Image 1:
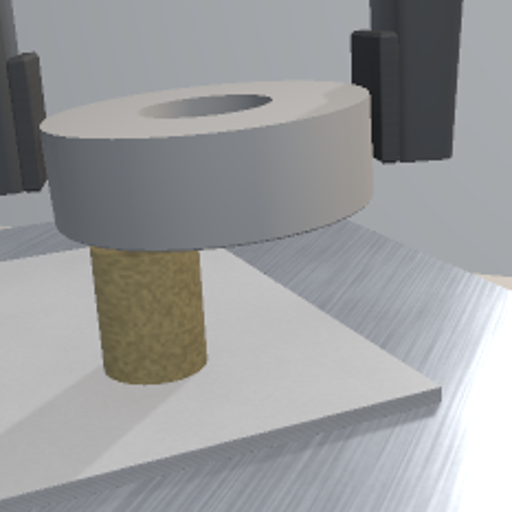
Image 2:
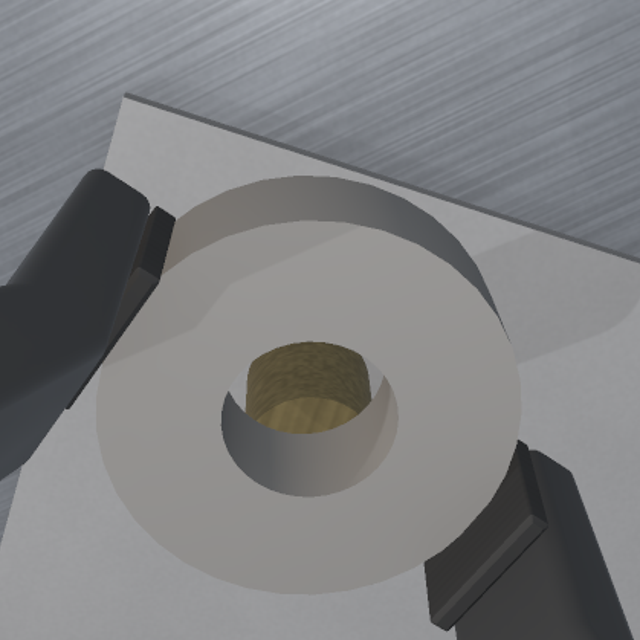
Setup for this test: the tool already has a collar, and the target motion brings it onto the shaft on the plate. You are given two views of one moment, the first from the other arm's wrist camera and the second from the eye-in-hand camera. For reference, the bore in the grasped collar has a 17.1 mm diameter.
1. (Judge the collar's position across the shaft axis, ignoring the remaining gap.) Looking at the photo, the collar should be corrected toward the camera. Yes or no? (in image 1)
No
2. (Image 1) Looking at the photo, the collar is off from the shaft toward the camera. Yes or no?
Yes
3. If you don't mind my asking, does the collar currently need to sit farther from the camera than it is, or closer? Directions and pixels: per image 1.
farther
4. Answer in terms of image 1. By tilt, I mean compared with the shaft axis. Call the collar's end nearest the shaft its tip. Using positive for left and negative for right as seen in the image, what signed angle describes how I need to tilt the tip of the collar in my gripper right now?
2.1°
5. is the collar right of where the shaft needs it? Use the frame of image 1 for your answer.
yes
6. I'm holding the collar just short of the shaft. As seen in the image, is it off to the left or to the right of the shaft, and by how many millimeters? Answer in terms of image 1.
To the right, 10.0 mm
